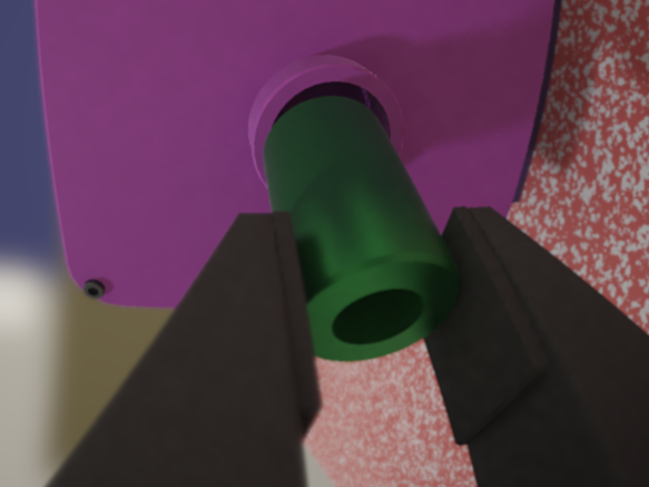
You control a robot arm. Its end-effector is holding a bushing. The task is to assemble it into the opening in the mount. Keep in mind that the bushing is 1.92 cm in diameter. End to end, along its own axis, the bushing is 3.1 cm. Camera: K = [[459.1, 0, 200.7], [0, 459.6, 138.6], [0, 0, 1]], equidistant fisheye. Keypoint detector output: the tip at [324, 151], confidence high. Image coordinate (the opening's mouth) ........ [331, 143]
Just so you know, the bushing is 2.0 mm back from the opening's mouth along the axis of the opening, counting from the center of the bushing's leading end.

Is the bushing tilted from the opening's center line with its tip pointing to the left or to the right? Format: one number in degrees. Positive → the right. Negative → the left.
0

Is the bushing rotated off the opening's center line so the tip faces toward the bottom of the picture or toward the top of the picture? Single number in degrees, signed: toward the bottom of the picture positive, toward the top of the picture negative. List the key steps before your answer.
Tip at [324, 151]
30 mm back along its center line: [377, 313]
If it were straight, that would be at [390, 274]
The difference has a component of 44.3 px toward the bottom of the picture
At about 7.7 px/mm, that's 44.3 / 7.7 = 5.8 mm
Its rear end leans asin(5.8 / 30) = 11° that way, so its tip points toward the top of the picture
=> -11

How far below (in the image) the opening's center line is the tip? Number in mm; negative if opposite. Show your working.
Tip at [324, 151], opening at [331, 143]
Gap along the axis ≈ 2.0 mm
Pushed straight in, it lands at [321, 146]
Its miss has a component of 3.2 px toward the bottom of the picture
Scale that way ≈ 5.92 px/mm
Offset = 3.2 / 5.92 = 0.5 mm
=> 0.5
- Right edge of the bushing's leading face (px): [382, 151]
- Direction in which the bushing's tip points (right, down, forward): [0.02, -0.54, 0.84]
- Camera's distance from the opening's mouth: 7.3 cm
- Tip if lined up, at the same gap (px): [334, 148]
